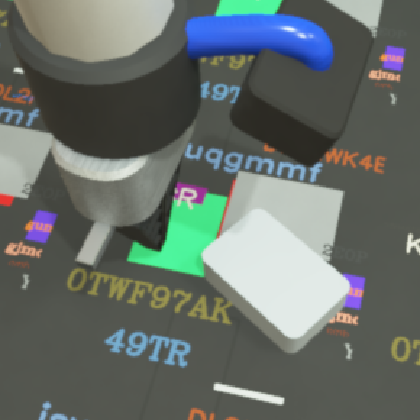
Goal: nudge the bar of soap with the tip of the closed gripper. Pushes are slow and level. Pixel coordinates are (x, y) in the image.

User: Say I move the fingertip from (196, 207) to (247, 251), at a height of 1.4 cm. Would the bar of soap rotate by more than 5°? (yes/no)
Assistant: no
